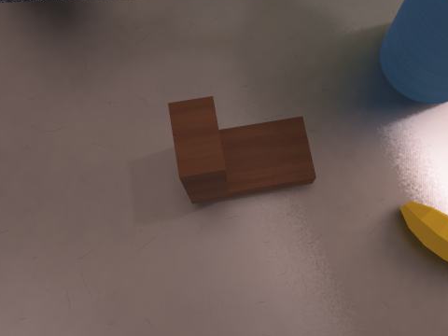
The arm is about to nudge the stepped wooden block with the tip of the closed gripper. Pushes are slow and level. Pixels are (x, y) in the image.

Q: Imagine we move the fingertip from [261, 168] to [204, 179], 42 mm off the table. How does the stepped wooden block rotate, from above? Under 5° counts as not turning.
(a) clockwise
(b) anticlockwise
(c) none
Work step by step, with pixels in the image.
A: In the image, it goes mostly left.
The center of mass is at [225, 155]. Projected to the push's height, it's at [224, 147].
The push's line passes below the center of mass.
Pushing left, below the center of mass, turns it clockwise.
Answer: a
